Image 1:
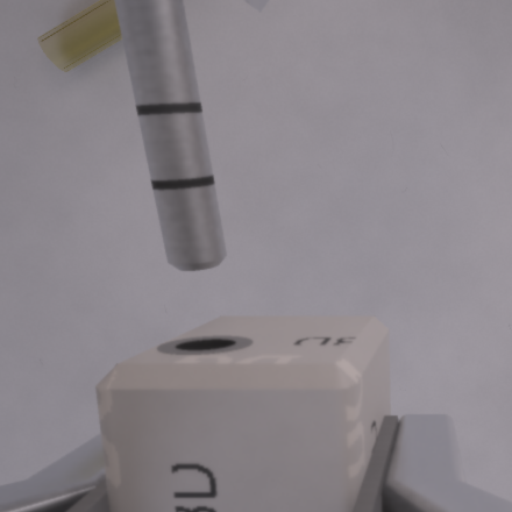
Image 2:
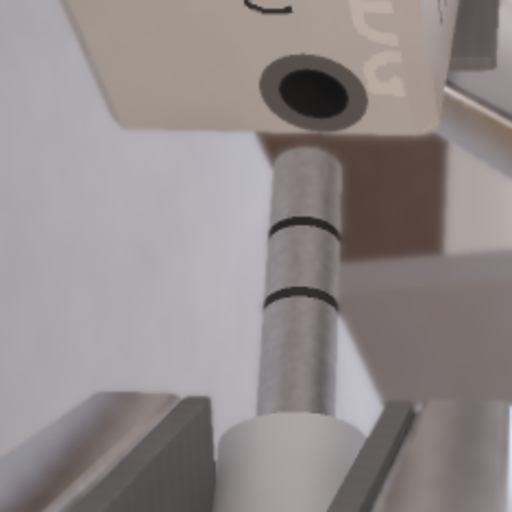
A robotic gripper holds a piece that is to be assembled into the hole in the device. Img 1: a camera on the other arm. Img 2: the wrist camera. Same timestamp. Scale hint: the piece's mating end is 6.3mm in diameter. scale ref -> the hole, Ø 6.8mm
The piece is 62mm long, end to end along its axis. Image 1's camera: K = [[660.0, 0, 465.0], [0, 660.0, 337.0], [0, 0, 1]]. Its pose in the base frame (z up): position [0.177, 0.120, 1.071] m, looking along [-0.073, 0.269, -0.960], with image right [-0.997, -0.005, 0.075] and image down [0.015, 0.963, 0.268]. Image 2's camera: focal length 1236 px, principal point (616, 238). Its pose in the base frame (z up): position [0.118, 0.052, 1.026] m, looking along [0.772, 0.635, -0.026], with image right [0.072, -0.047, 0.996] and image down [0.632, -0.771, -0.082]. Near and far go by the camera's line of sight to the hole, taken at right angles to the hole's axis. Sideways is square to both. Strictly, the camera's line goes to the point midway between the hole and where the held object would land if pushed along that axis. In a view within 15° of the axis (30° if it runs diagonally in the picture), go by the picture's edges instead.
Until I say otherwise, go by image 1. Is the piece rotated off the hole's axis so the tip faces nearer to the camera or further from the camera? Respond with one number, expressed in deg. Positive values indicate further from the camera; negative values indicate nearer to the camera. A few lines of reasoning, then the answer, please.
If it were straight, the piece would be seen about 85° from end-on
It's seen about 79° from end-on
Its tail end leans 85 - 79 = 6° nearer to the camera, so its tip points further from the camera
Final answer: 6

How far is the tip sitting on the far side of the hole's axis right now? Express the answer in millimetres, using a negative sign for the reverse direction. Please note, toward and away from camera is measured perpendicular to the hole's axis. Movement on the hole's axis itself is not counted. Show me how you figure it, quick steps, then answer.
Image 1: tip at (199, 266), hole at (206, 344)
Image 2: tip at (307, 161), hole at (313, 94)
Let g be the gap along the axis, d the offset away from image 1's camera, and s the offset to the right in image 1
s ≈ -0.1 mm
In image 1 it looks 9.0 mm out along the axis: 0.98 g + 0.19 d = 9.0
In image 2 it looks 1.0 mm across the axis (right is positive): -0.74 d - 0.67 s = 1.0
Solving: g = 9.4 mm, d = -1.3 mm
Final answer: -1.3

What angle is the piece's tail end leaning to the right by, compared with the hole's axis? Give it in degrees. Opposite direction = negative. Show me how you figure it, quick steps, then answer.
Tip at (199, 266)
20 mm back along its center line: (164, 78)
If it were straight, that would be at (184, 81)
The difference has a component of 20.0 px to the left
At about 10.28 px/mm, that's 20.0 / 10.28 = 1.9 mm
Its tail end leans asin(1.9 / 20) = 5° that way, so its tip points to the right
Final answer: -5
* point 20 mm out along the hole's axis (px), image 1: (192, 171)
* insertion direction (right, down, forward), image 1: [0.00, 0.98, 0.20]
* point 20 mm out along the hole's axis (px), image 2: (273, 251)
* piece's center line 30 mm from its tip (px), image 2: (294, 448)
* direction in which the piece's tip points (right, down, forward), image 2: [-0.11, -0.80, 0.59]
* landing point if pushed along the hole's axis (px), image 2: (325, 91)
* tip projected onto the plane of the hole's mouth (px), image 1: (205, 347)

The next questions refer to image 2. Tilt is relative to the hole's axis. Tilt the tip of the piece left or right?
Right

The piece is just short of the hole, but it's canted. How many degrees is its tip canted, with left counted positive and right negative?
+8°
